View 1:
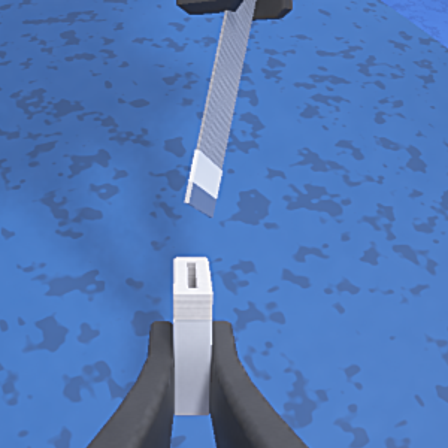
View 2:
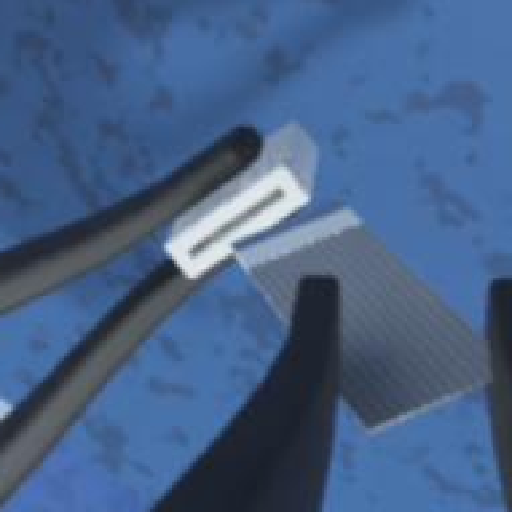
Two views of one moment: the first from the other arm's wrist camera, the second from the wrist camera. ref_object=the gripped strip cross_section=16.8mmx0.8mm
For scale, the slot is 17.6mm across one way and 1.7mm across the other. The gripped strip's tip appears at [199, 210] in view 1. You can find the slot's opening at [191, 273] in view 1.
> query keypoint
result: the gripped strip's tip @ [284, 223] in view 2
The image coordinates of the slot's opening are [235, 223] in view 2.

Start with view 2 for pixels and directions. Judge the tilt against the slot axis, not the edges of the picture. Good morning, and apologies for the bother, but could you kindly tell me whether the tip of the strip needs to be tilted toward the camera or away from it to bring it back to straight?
Toward
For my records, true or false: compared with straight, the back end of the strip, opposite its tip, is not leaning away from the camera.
True
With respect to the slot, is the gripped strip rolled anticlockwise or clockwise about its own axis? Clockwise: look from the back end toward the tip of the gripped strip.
clockwise
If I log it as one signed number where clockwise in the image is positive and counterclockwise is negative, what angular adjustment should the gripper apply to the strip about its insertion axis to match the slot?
-20°
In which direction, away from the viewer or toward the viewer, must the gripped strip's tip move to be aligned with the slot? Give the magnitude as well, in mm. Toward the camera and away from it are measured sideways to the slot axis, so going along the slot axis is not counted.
away, 6.1 mm
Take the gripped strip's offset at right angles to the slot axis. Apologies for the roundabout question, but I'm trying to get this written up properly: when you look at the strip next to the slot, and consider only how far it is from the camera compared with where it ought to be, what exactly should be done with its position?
Move it farther from the camera
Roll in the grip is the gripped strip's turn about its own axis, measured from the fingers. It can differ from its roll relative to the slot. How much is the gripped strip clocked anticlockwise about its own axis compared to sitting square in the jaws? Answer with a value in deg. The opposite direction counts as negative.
16
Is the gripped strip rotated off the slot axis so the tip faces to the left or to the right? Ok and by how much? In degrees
left, 20°
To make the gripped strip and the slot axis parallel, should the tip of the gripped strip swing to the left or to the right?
right
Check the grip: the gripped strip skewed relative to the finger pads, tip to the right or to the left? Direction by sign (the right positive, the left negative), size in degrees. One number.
-21
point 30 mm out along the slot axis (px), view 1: [192, 109]
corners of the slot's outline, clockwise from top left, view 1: [186, 260], [195, 260], [197, 287], [187, 287]
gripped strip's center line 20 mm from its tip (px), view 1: [219, 112]
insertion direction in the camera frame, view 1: [0.00, 0.91, 0.41]
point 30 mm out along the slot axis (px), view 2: [207, 308]
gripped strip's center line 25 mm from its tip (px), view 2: [342, 288]
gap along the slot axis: 9.9 mm
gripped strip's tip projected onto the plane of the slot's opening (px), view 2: [290, 199]
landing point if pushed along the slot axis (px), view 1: [199, 260]
